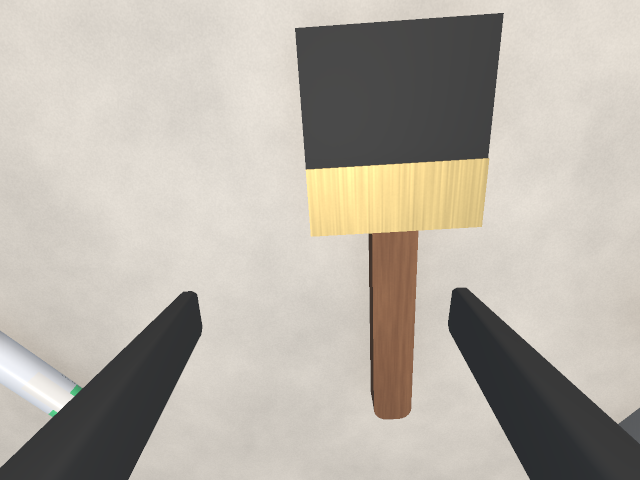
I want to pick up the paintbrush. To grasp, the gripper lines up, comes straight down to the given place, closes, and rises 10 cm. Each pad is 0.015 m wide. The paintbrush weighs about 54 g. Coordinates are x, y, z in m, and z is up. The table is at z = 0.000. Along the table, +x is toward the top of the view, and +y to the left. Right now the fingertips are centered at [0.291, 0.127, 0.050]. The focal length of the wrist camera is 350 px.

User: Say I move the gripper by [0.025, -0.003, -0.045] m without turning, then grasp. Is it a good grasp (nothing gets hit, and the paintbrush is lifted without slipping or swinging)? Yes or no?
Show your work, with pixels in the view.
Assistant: Open fingertips: [235, 194] and [425, 191]
Their height above the table: 0.005 m
Way in: a finger hits the paintbrush at [430, 211].
Answer: No

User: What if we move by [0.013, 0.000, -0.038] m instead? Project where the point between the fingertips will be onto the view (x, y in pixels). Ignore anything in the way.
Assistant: [323, 228]

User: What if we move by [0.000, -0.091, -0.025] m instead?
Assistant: [572, 272]

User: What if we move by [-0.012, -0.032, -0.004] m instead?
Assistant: [424, 334]

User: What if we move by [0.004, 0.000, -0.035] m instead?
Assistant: [323, 252]

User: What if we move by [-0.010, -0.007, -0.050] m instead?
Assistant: [339, 267]

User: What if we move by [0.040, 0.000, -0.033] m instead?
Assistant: [324, 157]

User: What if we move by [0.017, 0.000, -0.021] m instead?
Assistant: [324, 232]

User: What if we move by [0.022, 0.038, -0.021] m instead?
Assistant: [209, 219]
